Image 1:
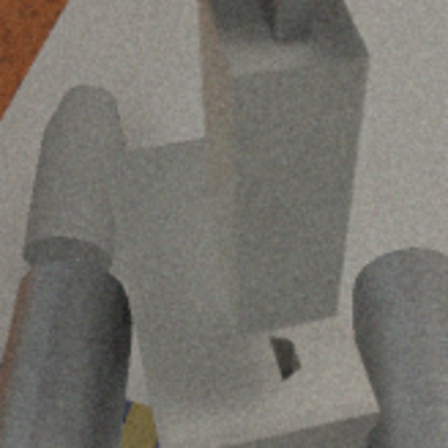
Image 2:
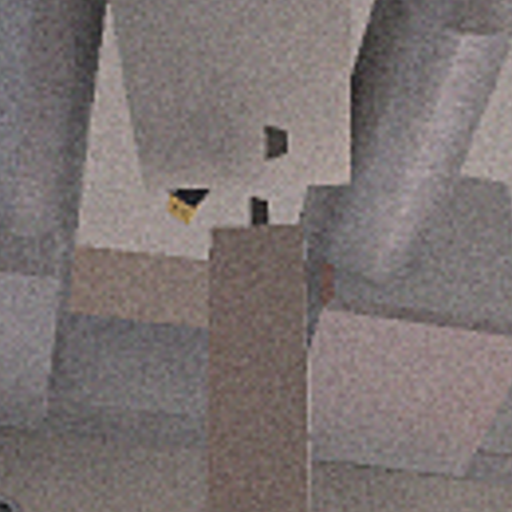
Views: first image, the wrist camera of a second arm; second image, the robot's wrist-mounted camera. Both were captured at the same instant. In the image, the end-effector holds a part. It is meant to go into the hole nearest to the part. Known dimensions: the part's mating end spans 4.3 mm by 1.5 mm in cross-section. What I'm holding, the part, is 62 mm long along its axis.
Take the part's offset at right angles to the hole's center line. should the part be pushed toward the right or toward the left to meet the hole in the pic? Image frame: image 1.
toward the right
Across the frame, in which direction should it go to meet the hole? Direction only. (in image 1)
right
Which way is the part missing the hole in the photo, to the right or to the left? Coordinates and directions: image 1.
It's missing it to the left.
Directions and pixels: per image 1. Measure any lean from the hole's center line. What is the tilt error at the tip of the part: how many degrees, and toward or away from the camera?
2° away from the camera
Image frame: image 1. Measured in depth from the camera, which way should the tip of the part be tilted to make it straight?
Toward the camera
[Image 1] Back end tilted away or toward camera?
toward
